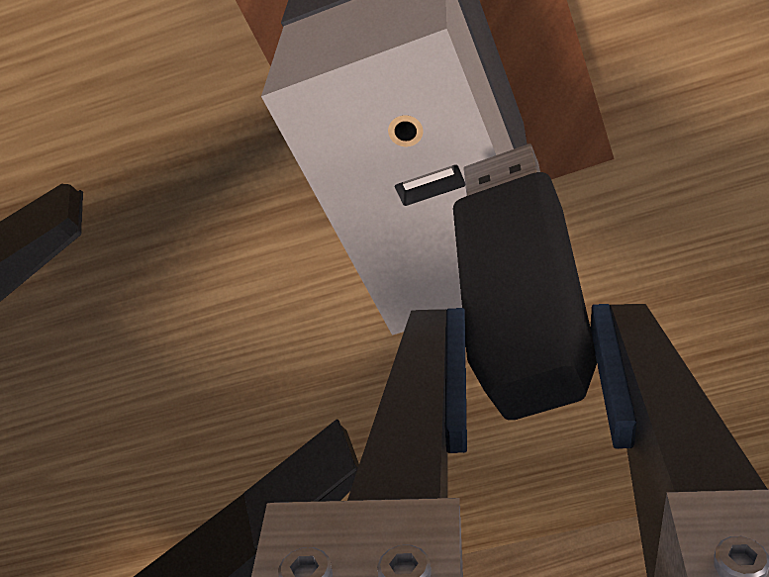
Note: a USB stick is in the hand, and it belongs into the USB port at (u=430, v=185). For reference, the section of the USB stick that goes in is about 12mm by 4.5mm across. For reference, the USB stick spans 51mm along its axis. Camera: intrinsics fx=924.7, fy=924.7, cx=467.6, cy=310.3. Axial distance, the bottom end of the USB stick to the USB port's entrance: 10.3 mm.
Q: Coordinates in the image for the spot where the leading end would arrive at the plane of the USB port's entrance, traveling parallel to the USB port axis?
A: (497, 135)

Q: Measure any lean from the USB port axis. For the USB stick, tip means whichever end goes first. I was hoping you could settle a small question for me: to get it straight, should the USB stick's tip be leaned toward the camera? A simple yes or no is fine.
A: No

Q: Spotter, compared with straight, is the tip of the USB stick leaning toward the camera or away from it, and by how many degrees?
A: Toward the camera, 4.9°

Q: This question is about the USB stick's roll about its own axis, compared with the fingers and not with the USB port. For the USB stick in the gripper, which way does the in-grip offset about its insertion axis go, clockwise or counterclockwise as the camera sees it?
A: counterclockwise

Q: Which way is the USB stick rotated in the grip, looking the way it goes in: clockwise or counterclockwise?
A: counterclockwise

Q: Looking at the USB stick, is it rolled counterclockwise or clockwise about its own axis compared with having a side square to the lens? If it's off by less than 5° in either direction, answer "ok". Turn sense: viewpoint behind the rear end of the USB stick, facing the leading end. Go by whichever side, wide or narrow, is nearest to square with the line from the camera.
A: counterclockwise

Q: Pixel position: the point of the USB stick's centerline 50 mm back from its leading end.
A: (537, 386)

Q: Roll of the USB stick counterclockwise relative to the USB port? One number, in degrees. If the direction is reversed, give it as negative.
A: 0.9

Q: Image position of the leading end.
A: (500, 164)

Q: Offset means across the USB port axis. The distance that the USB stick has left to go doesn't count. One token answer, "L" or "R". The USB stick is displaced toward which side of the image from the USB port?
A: R

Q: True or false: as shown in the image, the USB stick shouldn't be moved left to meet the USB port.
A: False

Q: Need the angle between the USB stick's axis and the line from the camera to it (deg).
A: 35.2°

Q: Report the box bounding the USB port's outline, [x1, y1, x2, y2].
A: [393, 163, 466, 206]

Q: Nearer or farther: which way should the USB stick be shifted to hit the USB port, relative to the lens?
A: Farther
